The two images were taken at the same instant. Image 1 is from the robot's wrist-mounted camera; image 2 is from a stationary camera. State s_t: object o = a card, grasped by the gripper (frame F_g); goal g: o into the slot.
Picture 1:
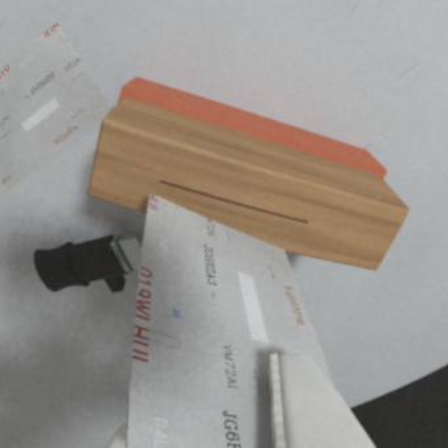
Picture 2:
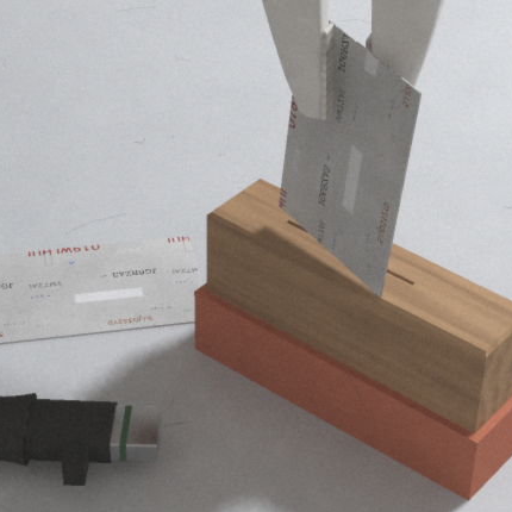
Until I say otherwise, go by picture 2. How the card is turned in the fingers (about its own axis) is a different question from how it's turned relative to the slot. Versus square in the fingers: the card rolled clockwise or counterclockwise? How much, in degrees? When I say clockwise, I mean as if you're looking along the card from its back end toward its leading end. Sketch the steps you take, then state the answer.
Across its leading end, its midline runs from [281, 207] to [378, 295]
Square in the fingers, that would run from [258, 228] to [400, 273]
So it's rolled about 31° clockwise
=> clockwise, 31°
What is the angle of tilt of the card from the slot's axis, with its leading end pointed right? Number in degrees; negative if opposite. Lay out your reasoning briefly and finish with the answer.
Leading end at [329, 250]
50 mm back along its center line: [346, 137]
If it were straight, that would be at [336, 126]
The difference has a component of 11.1 px right
At about 3.13 px/mm, that's 11.1 / 3.13 = 3.5 mm
Its back end leans asin(3.5 / 50) = 4° that way, so its leading end points left
=> -4
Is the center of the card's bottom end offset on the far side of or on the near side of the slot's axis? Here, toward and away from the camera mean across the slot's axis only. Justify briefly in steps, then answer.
Picture 2: leading end at [329, 250], slot at [349, 251]
Picture 1: leading end at [220, 224], slot at [235, 204]
Let g be the gap along the axis, d the offset away from picture 2's camera, and s the offset to the right in picture 2
s ≈ -6.9 mm
In picture 2 it looks -0.1 mm out along the axis: 0.79 g + 0.61 d = -0.1
In picture 1 it looks 6.9 mm out along the axis: 0.47 g - 0.86 d - 0.2 s = 6.9
Solving: g = 3.4 mm, d = -4.6 mm
=> near side
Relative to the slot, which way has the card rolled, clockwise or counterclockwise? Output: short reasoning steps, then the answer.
Across its leading end, its midline runs from [281, 207] to [378, 295]
Matched to the slot, that would run from [270, 214] to [389, 287]
So it's rolled about 12° clockwise
=> clockwise
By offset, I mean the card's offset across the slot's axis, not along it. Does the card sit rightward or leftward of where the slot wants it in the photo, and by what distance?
Leftward, 6.9 mm
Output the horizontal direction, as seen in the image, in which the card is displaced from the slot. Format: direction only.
left
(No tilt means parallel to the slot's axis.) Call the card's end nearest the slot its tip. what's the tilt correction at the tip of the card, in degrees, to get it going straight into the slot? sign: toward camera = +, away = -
+6°
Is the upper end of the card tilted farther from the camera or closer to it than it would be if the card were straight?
closer
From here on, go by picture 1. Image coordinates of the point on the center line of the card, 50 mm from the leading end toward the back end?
[240, 338]
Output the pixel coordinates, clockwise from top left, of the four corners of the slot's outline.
[163, 181], [305, 220], [303, 223], [162, 184]
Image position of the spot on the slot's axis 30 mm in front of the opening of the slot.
[239, 253]
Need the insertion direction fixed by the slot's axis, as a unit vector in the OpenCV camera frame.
[-0.04, -0.29, 0.96]
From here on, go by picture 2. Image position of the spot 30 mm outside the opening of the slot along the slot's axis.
[354, 180]
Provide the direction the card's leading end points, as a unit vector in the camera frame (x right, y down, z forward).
[-0.14, 0.69, 0.71]
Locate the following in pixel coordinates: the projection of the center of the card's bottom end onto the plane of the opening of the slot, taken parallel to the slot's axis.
[328, 258]
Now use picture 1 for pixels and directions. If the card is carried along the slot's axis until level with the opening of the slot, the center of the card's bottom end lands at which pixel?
[220, 219]
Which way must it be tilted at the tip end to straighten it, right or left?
right
